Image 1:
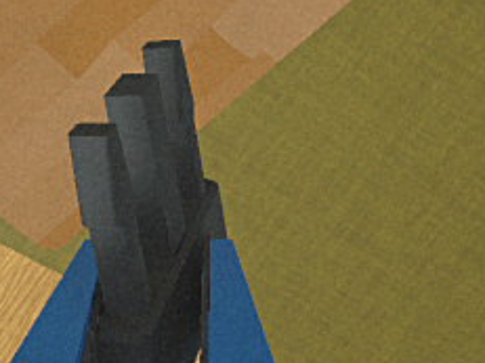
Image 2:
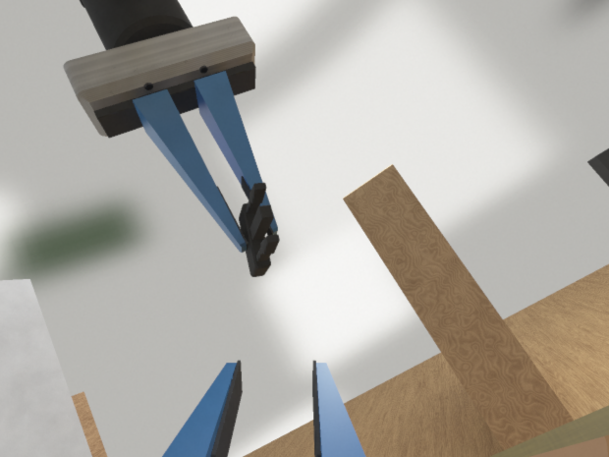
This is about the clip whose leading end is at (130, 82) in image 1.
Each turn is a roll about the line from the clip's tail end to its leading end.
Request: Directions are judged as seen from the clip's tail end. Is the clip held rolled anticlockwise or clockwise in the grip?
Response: Anticlockwise
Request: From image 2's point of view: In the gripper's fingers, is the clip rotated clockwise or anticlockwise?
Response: Clockwise
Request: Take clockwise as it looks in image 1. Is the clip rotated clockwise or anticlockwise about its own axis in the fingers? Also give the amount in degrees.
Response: 15.3° clockwise
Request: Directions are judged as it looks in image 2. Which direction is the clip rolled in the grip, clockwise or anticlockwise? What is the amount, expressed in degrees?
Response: 15.3° clockwise
